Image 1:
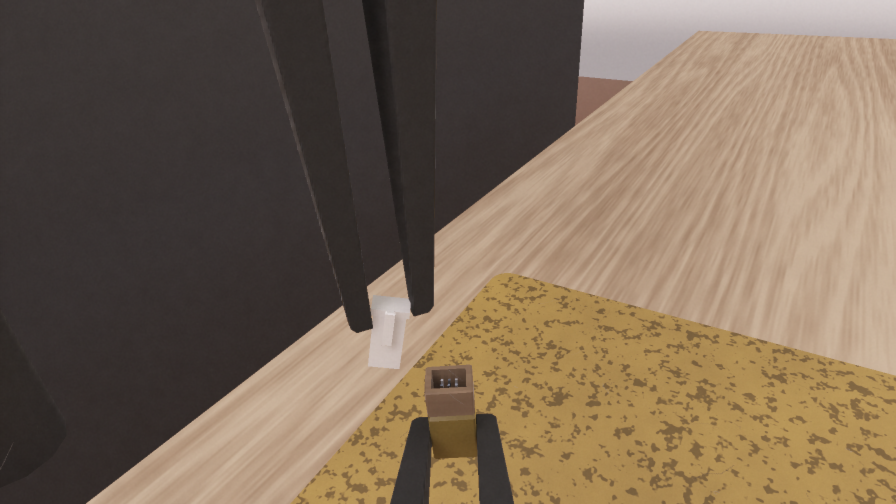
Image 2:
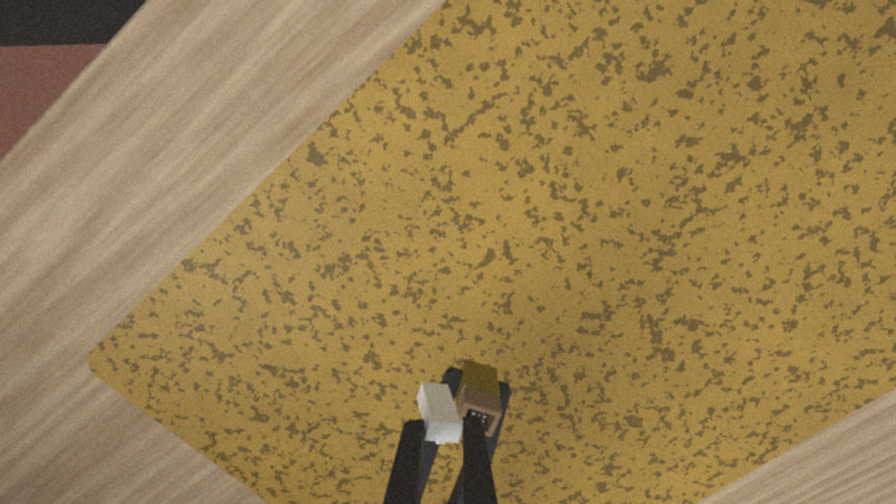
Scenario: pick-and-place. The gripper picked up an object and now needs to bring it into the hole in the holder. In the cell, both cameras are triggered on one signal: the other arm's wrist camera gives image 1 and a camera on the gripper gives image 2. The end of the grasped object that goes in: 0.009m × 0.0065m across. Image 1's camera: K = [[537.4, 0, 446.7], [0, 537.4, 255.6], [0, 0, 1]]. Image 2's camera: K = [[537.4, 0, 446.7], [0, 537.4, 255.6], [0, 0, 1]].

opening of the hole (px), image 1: (448, 378)
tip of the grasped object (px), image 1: (384, 361)
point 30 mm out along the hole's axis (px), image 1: (438, 290)
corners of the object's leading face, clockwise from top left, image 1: (369, 352), (400, 355), (399, 370), (367, 367)
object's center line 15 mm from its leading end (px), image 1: (389, 319)
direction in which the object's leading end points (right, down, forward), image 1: [-0.15, 0.87, 0.47]
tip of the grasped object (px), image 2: (432, 390)
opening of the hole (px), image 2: (478, 420)
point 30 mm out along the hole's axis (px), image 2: (481, 488)
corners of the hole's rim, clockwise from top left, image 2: (468, 408), (495, 416), (488, 432), (461, 424)
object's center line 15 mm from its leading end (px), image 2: (441, 420)
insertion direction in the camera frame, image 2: [0.03, -0.37, 0.93]
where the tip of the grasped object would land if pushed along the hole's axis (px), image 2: (432, 388)
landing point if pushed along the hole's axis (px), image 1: (384, 364)
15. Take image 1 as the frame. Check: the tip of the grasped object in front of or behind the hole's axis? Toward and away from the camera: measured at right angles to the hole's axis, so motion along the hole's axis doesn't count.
behind
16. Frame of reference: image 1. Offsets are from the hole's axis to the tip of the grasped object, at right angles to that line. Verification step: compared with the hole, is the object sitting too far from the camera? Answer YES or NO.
YES
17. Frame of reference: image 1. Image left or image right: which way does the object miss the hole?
Image left
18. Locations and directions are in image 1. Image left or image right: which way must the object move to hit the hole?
Image right
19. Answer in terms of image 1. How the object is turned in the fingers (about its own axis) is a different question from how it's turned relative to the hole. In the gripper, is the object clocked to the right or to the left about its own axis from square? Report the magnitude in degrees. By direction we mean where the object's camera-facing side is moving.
19.7° left
